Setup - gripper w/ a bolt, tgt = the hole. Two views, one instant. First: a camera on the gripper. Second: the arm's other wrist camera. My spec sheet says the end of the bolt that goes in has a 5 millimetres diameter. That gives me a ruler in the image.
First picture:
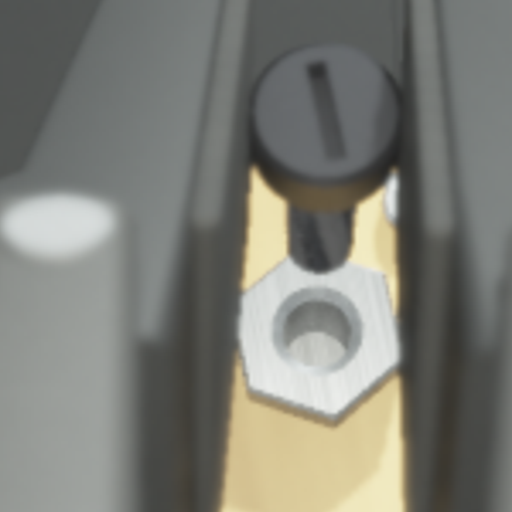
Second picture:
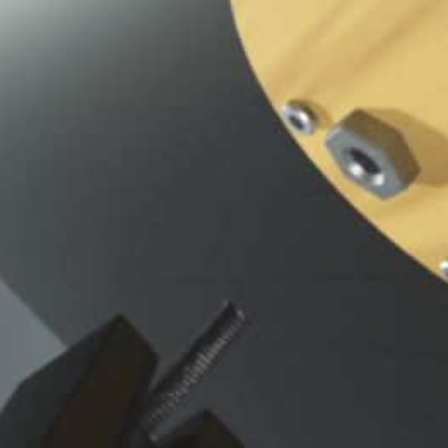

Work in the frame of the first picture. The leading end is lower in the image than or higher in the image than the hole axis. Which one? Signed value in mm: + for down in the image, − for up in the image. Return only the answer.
0.5
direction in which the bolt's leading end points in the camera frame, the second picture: [0.65, -0.63, 0.44]
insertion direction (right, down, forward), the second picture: [0.62, -0.62, 0.49]
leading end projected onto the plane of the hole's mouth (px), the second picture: (363, 165)
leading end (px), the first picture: (320, 243)
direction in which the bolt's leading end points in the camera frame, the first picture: [-0.01, 0.36, 0.93]
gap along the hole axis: 29.9 mm
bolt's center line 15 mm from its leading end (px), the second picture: (161, 398)
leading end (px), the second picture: (238, 312)
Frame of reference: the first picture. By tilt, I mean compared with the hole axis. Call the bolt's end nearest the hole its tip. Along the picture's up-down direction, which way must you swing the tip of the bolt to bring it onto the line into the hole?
Upward
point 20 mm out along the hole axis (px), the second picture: (281, 260)
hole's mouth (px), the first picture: (317, 330)
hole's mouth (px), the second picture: (362, 165)
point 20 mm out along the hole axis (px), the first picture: (318, 272)
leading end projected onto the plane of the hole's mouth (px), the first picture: (317, 336)
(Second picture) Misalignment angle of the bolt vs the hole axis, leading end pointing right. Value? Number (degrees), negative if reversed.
1
